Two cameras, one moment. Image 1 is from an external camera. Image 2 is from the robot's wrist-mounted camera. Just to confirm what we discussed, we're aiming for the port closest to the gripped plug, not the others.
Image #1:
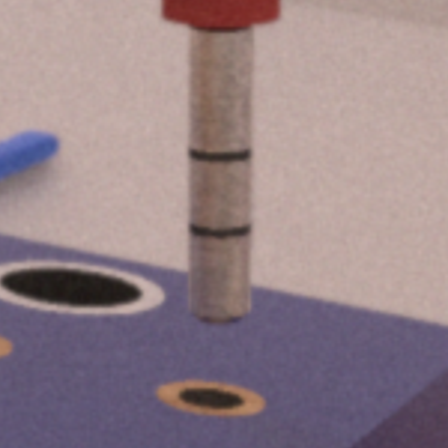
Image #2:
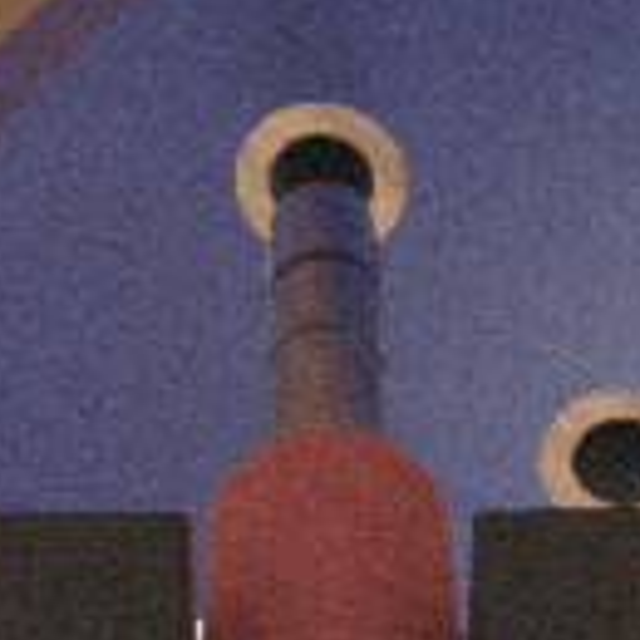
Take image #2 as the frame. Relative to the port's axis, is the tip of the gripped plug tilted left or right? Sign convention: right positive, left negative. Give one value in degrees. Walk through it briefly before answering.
Tip at (322, 220)
30 mm back along its center line: (328, 530)
If it were straight, that would be at (270, 509)
The difference has a component of 60.8 px right
At about 21.15 px/mm, that's 60.8 / 21.15 = 2.9 mm
Its rear end leans asin(2.9 / 30) = 6° that way, so its tip points left
Final answer: -6

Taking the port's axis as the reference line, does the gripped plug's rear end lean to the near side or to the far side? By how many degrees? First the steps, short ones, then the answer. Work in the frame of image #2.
If it were straight, the gripped plug would be seen about 27° from end-on
It's seen about 29° from end-on
Its rear end leans 29 - 27 = 2° to the far side, so its tip points to the near side
Final answer: far side, 2 degrees

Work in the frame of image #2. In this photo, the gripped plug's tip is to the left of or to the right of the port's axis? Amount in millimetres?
right, 0.6 mm

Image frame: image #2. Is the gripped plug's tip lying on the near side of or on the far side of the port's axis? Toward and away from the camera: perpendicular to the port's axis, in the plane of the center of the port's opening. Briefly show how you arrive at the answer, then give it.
Image #2: tip at (322, 220), port at (320, 181)
Image #1: tip at (219, 318), port at (211, 398)
Let g be the gap along the axis, d the offset away from image #2's camera, and s the offset to the right in image #2
s ≈ 0.6 mm
In image #2 it looks 2.3 mm out along the axis: 0.44 g + 0.9 d = 2.3
In image #1 it looks 8.1 mm out along the axis: 0.96 g + 0.29 d - 0.08 s = 8.1
Solving: g = 9.1 mm, d = -1.9 mm
Final answer: near side

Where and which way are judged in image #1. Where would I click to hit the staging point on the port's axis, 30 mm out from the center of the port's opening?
(242, 107)

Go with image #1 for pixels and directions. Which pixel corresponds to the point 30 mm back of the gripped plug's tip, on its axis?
(220, 16)

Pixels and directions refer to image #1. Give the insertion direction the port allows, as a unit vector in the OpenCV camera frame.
[-0.11, 0.93, 0.36]

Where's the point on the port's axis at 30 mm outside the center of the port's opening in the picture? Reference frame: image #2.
(272, 436)

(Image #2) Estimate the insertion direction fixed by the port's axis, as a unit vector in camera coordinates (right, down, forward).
[0.08, -0.34, 0.94]

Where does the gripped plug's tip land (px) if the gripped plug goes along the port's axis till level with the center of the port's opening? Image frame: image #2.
(334, 156)

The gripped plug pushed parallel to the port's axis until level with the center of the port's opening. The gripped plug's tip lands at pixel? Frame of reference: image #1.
(210, 404)

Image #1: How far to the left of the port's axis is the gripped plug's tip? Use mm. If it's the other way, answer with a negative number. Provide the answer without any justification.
0.0
